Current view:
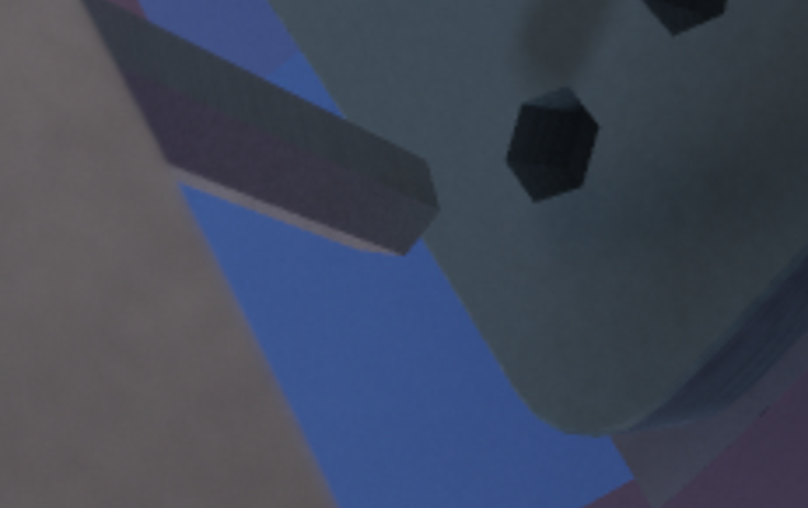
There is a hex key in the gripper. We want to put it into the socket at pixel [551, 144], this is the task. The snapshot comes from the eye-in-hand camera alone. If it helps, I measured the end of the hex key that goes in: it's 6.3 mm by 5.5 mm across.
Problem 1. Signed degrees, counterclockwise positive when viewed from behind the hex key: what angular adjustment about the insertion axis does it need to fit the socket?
+18

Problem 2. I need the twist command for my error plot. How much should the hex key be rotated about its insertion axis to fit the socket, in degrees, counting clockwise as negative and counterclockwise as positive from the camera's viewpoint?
18°

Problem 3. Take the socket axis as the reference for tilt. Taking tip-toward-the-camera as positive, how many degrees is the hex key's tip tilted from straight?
-11 degrees

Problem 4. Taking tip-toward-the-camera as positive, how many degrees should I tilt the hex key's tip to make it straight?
11 degrees

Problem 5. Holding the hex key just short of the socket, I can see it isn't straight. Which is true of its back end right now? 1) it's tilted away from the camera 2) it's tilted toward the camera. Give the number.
2

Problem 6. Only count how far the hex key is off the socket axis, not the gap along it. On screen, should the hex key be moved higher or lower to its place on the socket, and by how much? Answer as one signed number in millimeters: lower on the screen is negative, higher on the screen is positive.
+4.5 mm

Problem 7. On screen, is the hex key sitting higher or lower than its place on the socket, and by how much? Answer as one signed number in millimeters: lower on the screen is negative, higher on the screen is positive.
-4.5 mm

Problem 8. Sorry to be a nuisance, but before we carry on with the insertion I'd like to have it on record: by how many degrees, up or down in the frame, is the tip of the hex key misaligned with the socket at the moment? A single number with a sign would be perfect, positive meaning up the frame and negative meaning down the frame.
-9°

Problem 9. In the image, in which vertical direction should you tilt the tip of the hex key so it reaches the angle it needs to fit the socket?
Up

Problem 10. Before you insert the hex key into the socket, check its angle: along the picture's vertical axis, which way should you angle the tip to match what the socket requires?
Up

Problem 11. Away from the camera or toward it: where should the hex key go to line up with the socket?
Toward it

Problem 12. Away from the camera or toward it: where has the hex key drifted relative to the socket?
Away from it

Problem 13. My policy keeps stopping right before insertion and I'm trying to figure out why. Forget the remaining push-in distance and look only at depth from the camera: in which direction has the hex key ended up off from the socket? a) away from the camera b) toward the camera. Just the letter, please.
a
